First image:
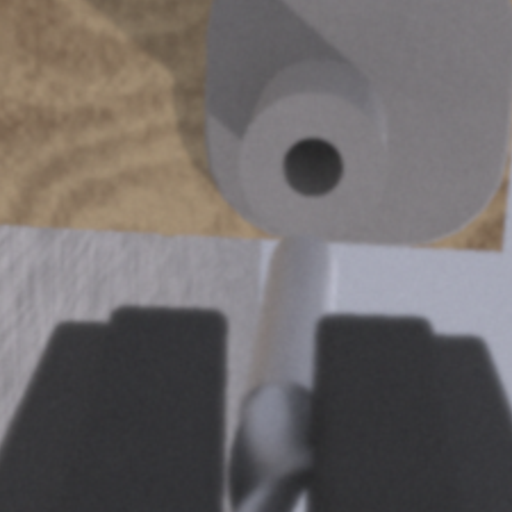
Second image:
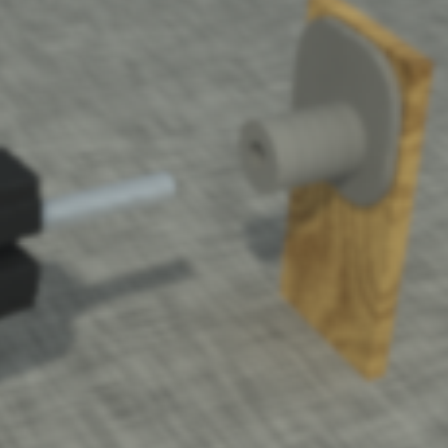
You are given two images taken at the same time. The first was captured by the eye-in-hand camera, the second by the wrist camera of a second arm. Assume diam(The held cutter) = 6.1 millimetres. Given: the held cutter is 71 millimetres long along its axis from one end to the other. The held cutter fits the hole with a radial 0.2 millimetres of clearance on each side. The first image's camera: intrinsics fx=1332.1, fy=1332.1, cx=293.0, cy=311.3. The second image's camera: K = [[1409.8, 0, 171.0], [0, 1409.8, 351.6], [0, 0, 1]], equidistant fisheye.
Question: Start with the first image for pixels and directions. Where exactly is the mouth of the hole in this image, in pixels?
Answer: [312, 167]
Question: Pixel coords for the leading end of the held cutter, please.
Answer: [303, 263]
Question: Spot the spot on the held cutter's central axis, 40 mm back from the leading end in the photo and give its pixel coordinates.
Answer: [273, 482]
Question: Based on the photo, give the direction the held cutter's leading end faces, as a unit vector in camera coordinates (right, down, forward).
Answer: [0.05, -0.37, 0.93]
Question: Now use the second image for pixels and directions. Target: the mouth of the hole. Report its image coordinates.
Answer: [257, 156]
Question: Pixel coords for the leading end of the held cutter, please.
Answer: [170, 185]
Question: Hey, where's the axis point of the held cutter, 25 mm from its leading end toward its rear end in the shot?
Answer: [54, 214]
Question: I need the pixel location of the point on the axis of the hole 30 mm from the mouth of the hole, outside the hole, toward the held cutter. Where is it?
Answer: [125, 186]
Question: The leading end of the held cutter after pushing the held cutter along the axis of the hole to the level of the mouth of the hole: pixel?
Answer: [266, 164]
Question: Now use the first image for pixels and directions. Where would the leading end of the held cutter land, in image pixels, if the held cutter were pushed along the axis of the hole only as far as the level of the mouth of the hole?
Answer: [312, 199]
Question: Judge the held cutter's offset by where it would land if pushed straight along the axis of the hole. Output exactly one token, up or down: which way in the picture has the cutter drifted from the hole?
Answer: down
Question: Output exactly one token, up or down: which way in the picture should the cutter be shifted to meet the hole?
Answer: up
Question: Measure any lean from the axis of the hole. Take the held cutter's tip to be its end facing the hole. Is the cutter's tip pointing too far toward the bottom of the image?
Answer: No
